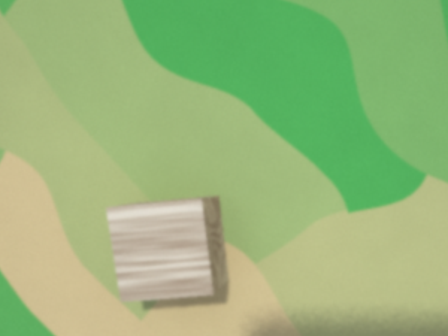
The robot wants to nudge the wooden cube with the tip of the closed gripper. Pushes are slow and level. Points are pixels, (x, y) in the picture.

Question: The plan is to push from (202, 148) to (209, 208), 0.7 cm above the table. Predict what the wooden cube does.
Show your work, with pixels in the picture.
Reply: In the picture, it goes mostly down.
The center of mass is at (172, 246). Projected to the push's height, it's at (179, 243).
The push's line passes right of the center of mass.
Pushing down, right of the center of mass, turns it clockwise.
Answer: It slides, and turns clockwise by about 10° (seen from above).
